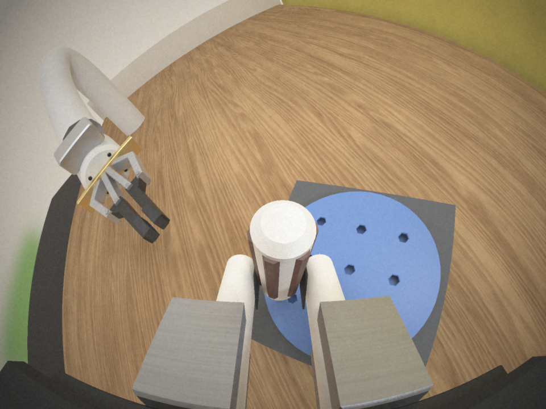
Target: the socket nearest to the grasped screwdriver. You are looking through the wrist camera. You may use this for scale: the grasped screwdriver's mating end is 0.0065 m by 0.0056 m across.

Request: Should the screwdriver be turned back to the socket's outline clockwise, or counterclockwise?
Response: clockwise

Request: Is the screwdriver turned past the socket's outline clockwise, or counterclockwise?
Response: counterclockwise

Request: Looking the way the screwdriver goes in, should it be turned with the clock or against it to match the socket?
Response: With it

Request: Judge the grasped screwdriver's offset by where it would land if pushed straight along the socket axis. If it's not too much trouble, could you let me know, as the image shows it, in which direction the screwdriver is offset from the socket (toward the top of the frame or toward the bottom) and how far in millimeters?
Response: Toward the bottom of the frame, 4.2 mm

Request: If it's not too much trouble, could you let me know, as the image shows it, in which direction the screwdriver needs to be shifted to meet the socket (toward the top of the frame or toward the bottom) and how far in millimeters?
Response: Toward the top of the frame, 4.2 mm

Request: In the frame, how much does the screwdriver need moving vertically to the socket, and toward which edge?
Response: 4.2 mm, toward the top edge

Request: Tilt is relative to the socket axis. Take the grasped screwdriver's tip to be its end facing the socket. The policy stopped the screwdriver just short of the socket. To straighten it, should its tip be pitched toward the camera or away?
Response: Its tip should be pitched toward the camera.

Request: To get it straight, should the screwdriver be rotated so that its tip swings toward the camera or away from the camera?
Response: Toward the camera

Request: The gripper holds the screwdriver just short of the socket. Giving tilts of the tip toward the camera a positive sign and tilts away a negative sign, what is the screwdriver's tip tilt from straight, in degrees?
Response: -18°

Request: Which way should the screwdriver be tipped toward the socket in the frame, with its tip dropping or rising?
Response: rising

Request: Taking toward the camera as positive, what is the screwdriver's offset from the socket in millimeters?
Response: -7.0 mm
